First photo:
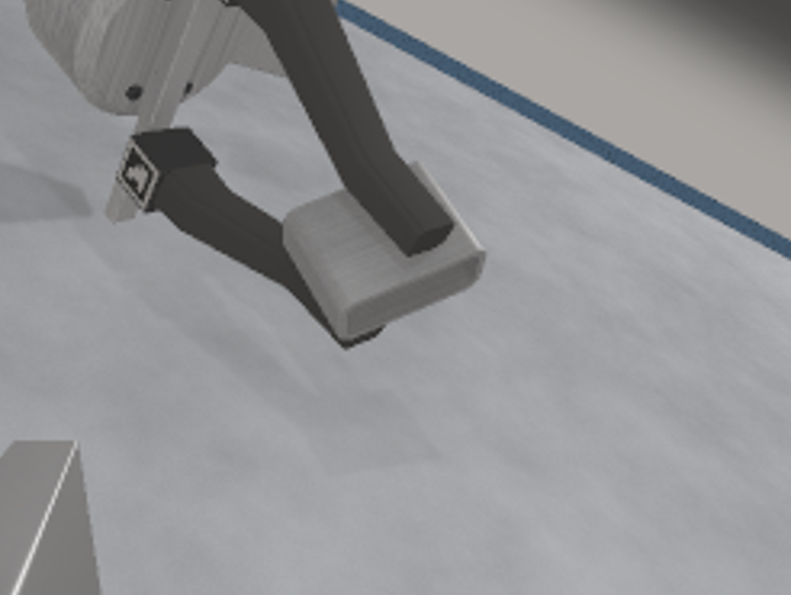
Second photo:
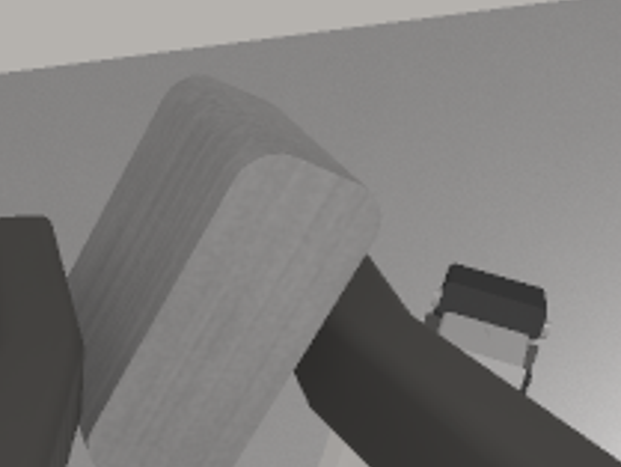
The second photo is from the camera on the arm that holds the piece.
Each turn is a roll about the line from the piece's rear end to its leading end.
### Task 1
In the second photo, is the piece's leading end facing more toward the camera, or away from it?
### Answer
Away
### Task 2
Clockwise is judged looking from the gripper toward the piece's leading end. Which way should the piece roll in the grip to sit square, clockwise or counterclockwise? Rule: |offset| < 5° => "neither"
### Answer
Counterclockwise
